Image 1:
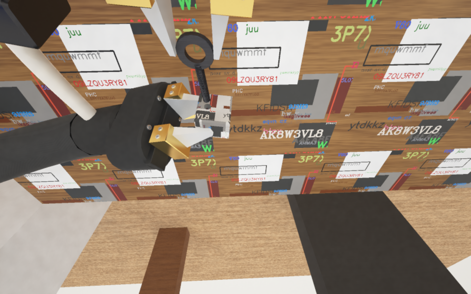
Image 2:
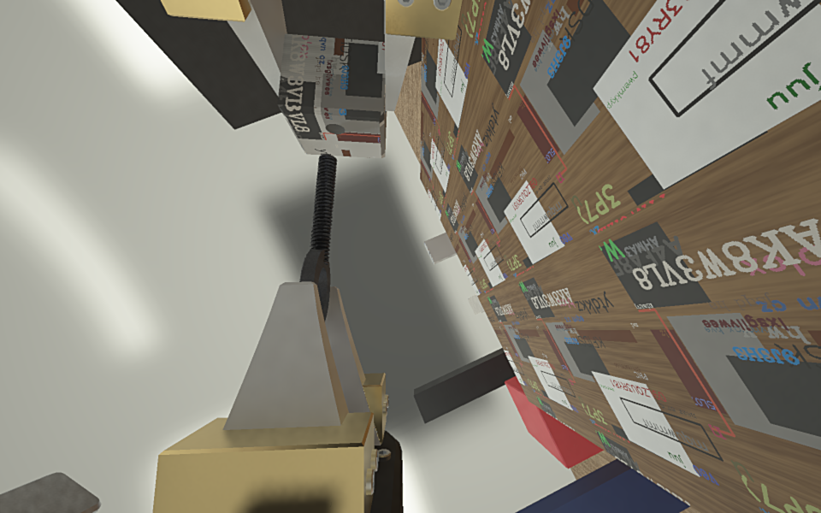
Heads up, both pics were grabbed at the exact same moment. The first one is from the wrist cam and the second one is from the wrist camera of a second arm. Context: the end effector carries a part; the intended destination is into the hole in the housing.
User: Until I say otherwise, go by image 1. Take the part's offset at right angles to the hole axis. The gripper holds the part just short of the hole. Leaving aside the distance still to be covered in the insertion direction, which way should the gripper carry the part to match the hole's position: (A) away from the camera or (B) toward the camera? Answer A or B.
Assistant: A
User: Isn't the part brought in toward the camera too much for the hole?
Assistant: Yes
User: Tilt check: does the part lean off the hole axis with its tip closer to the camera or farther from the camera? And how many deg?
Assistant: 2 degrees closer
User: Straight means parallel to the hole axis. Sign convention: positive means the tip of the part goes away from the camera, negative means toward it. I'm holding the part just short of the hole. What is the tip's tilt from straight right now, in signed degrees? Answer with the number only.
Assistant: -2
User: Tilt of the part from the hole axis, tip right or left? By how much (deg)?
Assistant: 5 degrees right
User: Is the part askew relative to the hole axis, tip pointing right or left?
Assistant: right
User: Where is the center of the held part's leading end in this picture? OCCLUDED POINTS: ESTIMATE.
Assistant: x=206, y=100
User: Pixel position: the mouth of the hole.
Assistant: x=207, y=106
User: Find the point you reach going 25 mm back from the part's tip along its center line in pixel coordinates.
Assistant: x=201, y=75
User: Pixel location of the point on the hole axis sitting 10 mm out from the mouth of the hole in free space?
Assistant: x=206, y=98
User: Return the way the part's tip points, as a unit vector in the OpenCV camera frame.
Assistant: [0.01, 0.48, 0.88]
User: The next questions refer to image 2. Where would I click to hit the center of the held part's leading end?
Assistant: x=328, y=158
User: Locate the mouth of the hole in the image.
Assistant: x=335, y=129
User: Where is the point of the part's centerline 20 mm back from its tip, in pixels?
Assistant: x=322, y=216
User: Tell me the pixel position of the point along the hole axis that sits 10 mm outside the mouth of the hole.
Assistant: x=333, y=157
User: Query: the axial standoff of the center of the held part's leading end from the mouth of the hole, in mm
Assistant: 10.3
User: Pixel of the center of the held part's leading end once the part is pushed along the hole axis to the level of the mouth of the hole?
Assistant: x=330, y=129
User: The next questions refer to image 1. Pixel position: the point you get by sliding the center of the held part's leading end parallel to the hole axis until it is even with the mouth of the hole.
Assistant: x=207, y=108
